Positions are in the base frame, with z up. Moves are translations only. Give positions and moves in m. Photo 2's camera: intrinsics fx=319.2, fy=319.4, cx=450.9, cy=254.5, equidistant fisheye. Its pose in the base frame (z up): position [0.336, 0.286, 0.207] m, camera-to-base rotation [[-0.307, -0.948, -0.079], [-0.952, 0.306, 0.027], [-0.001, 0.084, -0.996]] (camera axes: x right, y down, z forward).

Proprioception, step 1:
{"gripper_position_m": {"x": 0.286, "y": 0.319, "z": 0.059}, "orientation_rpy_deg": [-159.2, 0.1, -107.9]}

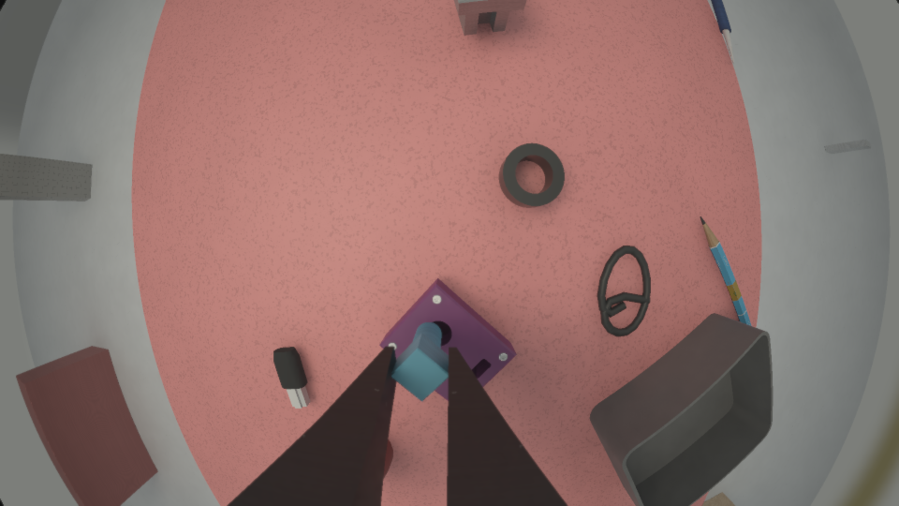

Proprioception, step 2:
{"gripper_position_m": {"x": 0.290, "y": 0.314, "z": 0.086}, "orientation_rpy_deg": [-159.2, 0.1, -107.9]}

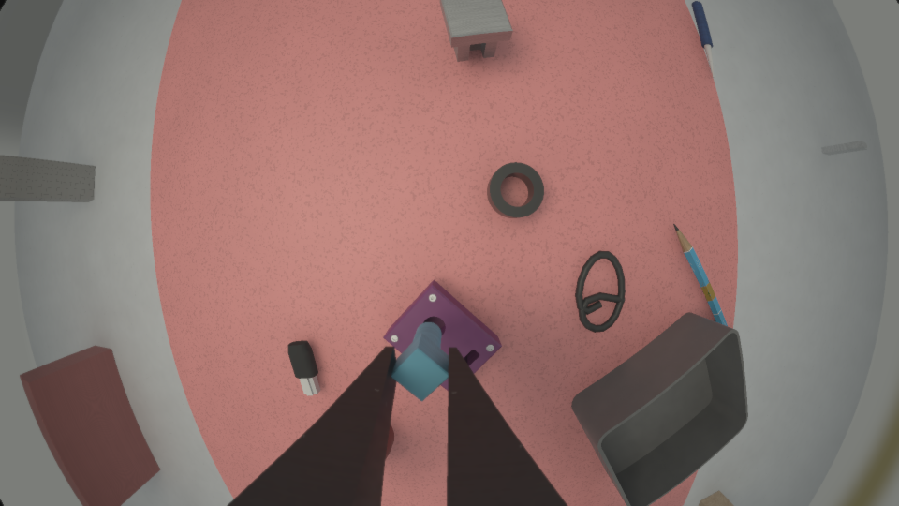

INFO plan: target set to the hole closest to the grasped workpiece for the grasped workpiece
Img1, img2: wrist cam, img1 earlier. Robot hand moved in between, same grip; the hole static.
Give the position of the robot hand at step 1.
{"x": 0.286, "y": 0.319, "z": 0.059}
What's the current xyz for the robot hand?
{"x": 0.290, "y": 0.314, "z": 0.086}
